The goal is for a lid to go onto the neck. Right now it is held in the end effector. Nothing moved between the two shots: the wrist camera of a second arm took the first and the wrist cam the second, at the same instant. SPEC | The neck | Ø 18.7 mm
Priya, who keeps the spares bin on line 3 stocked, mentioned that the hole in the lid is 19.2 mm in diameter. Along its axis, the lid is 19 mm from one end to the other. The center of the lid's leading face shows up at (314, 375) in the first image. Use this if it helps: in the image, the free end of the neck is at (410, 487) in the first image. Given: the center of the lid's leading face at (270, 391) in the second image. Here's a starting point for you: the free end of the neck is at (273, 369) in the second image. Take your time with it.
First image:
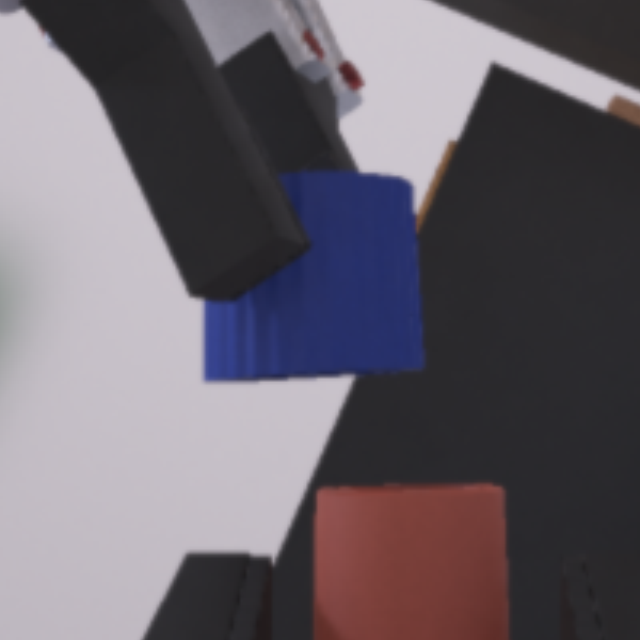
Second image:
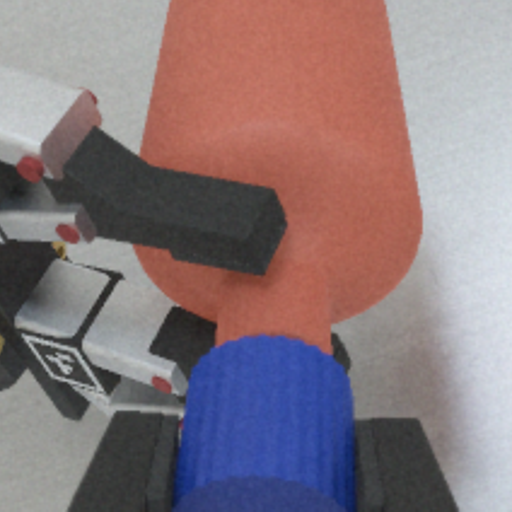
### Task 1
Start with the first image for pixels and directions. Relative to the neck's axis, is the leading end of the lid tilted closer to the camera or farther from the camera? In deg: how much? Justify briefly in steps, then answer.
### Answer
If it were straight, the lid would be seen about 93° from end-on
It's seen about 92° from end-on
Its tail end leans 93 - 92 = 1° closer to the camera, so its leading end points farther from the camera
Answer: 1° farther
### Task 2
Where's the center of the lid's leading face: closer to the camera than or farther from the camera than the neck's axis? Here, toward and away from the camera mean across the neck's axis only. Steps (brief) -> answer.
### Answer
The first image: leading end at (314, 375), neck at (410, 487)
The second image: leading end at (270, 391), neck at (273, 369)
Let g be the gap along the axis, d the offset away from the first image's camera, and s the offset to the right in the first image
s ≈ -9.9 mm
In the first image it looks 10.8 mm out along the axis: 1.0 g + 0.03 d = 10.8
In the second image it looks -0.4 mm across the axis (right is positive): 0.93 d + 0.36 s = -0.4
Solving: g = 10.7 mm, d = 3.4 mm
Answer: farther
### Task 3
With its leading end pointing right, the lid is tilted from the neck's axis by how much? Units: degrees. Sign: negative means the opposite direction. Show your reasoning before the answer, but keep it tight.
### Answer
Leading end at (314, 375)
10 mm back along its center line: (312, 277)
If it were straight, that would be at (316, 277)
The difference has a component of 4.4 px left
At about 9.18 px/mm, that's 4.4 / 9.18 = 0.5 mm
Its tail end leans asin(0.5 / 10) = 3° that way, so its leading end points right
Answer: 3
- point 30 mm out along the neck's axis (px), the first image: (407, 185)
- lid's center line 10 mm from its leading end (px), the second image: (266, 460)
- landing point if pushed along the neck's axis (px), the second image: (271, 325)
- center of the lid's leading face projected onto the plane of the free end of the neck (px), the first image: (312, 488)
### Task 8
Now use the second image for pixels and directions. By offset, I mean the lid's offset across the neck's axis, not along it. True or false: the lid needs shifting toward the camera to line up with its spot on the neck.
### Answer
False
